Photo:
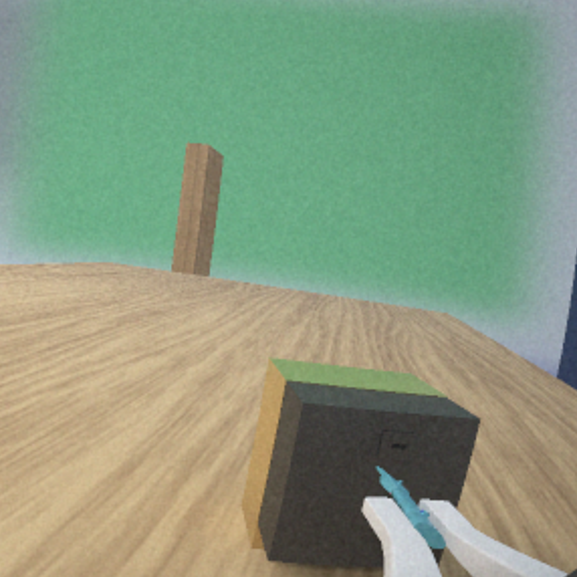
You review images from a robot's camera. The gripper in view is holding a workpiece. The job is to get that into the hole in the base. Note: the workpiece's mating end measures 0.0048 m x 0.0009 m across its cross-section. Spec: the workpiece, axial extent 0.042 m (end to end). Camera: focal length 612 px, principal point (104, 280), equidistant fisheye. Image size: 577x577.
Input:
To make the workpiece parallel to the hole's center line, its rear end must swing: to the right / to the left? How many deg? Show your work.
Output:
Tip at (382, 470)
30 mm back along its center line: (414, 514)
If it were straight, that would be at (419, 516)
The difference has a component of 5.1 px to the left
At about 3.78 px/mm, that's 5.1 / 3.78 = 1.3 mm
Its rear end leans asin(1.3 / 30) = 2° that way, so its tip points to the right
So: 2 deg right
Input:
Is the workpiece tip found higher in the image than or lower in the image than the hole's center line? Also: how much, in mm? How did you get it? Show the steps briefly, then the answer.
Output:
Tip at (382, 470), hole at (399, 446)
Gap along the axis ≈ 9.5 mm
Pushed straight in, it lands at (372, 459)
Its miss has a component of 11.1 px toward the bottom of the picture
Scale that way ≈ 3.18 px/mm
Offset = 11.1 / 3.18 = 3.5 mm
So: 3.5 mm lower
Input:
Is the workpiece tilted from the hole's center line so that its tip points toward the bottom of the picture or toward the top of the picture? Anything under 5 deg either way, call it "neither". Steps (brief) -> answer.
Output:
Tip at (382, 470)
30 mm back along its center line: (414, 514)
If it were straight, that would be at (419, 516)
The difference has a component of 1.6 px toward the top of the picture
At about 3.81 px/mm, that's 1.6 / 3.81 = 0.4 mm
Its rear end leans asin(0.4 / 30) = 1° that way, so its tip points toward the bottom of the picture
So: neither
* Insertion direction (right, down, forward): [0.11, -0.08, 0.99]
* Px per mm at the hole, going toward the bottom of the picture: 3.2
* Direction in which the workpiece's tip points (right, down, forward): [0.16, -0.06, 0.99]
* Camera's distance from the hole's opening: 19.0 cm
